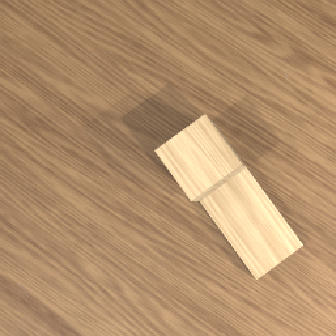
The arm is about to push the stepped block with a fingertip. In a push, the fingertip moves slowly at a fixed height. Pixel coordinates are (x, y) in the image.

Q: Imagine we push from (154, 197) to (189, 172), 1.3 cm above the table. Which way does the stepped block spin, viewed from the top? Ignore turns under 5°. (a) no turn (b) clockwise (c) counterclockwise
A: b

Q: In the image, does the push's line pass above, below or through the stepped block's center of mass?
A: Above it

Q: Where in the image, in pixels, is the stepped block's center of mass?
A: (217, 177)
